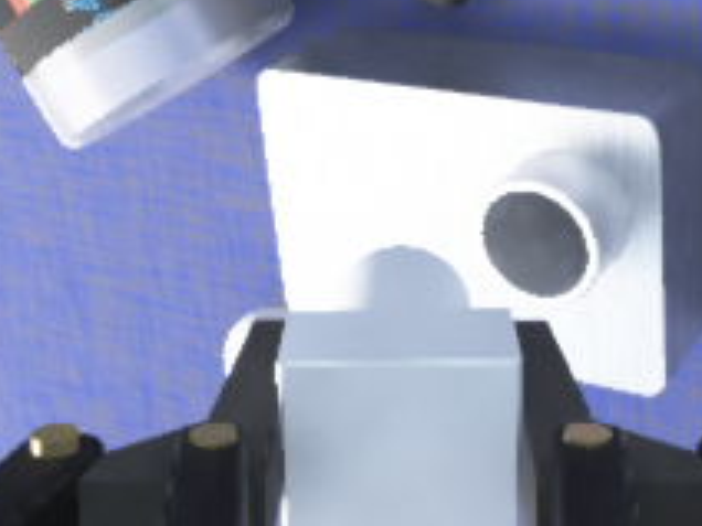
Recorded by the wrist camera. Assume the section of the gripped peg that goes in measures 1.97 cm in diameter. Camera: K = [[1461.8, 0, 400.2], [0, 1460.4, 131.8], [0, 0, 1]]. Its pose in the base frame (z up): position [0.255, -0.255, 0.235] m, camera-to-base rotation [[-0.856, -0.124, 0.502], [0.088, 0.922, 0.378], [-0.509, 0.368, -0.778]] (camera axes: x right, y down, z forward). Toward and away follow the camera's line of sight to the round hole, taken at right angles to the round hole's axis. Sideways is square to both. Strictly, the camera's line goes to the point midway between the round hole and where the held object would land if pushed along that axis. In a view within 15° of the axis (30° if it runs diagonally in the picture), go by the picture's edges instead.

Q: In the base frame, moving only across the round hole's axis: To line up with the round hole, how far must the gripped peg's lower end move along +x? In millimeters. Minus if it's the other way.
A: 2.7

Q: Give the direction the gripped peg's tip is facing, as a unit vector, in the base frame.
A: [0.52, 0.17, -0.84]

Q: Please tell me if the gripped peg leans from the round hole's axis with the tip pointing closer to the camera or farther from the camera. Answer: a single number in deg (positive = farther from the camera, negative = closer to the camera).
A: 30

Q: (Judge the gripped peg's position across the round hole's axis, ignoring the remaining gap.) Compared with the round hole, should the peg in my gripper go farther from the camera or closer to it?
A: It should go farther from the camera.

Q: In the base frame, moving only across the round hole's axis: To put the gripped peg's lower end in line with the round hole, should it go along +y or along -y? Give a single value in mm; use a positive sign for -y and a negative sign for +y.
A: -12.0

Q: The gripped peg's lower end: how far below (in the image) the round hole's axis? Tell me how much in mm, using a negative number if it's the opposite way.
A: -6.3

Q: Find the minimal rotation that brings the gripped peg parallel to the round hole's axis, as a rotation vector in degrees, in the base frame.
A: [-10, 31, 0]

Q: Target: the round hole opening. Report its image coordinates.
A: [533, 244]

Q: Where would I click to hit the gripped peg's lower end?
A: [400, 312]

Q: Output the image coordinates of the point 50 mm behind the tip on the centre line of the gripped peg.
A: [400, 473]

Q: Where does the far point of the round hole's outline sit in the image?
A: [500, 275]

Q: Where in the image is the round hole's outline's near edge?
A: [569, 211]

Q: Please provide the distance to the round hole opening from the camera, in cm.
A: 24.6 cm

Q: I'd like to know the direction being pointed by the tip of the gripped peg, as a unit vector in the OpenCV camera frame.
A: [0.00, -0.22, 0.98]

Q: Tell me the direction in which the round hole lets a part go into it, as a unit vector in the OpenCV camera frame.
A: [0.51, -0.37, 0.78]

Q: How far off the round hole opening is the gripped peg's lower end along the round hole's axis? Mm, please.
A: 46.2 mm

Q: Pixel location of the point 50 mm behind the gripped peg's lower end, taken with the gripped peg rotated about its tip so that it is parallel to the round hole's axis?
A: [173, 519]

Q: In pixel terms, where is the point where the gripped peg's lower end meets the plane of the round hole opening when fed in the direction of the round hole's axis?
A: [544, 181]

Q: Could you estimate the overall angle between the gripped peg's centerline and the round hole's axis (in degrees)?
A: 33 degrees
